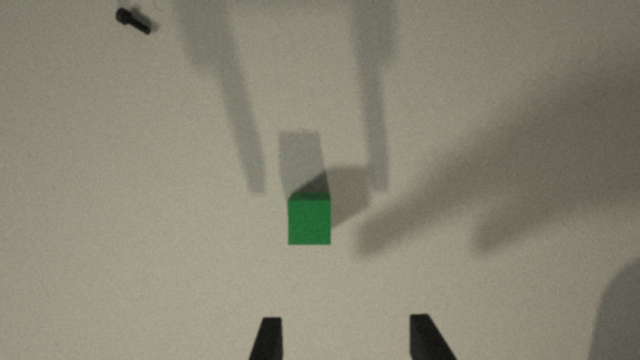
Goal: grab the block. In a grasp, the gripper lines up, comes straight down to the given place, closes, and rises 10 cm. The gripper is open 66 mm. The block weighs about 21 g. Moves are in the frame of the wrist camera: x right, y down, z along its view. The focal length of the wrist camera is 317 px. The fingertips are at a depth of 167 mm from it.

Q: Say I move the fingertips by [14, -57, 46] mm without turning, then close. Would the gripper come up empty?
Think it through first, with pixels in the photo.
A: Open fingertips: [311, 216] and [409, 214]
Their height above the table: 9 mm
Way in: a finger hits the block at [297, 241].
Answer: Yes.
